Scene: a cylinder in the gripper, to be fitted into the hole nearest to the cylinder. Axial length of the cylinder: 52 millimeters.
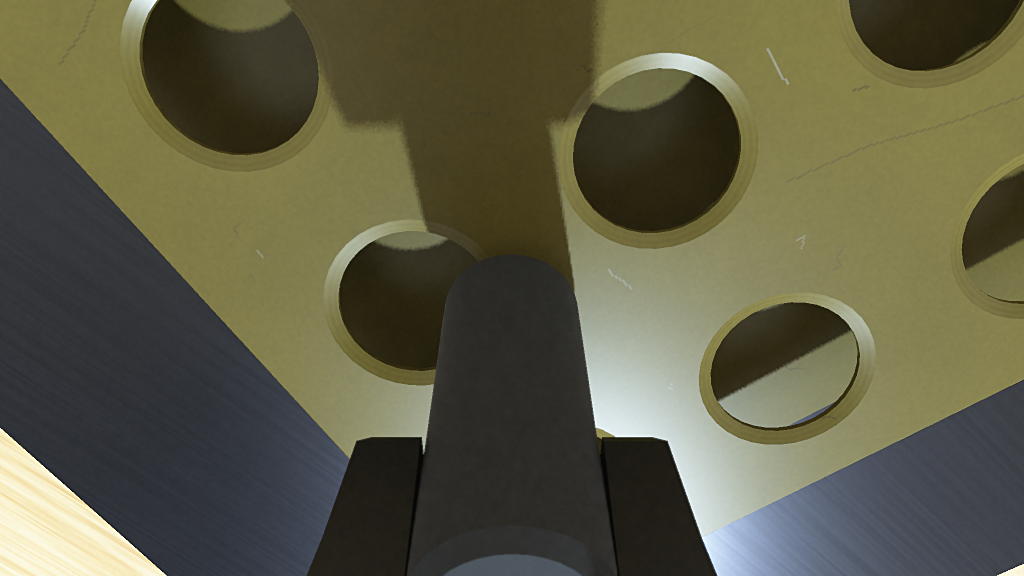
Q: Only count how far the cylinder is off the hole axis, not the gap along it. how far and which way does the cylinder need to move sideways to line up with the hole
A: 13.7 mm left
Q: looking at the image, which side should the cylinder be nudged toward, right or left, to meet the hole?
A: left
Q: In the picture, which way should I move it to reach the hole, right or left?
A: left
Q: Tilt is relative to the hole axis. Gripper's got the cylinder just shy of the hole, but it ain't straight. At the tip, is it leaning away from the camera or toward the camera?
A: Toward
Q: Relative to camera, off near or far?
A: Near
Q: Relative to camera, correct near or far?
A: Far
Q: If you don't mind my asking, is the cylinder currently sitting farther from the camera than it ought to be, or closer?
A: closer
